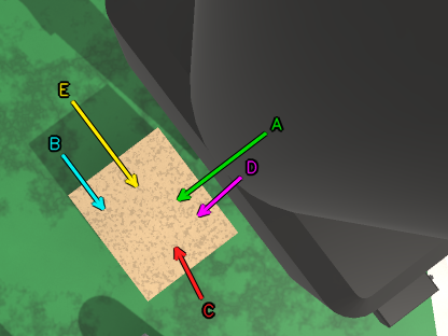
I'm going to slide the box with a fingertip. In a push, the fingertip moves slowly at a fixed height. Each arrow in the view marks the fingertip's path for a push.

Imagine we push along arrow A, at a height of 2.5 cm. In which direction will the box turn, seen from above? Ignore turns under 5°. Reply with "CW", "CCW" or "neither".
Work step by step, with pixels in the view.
The push goes from [265, 133] to [179, 199].
In the view, it goes mostly left.
The center of mass is at [155, 212].
The push's line passes through the center of mass.
Pushing left, through the center of mass, slides it with almost no turn.
Answer: neither
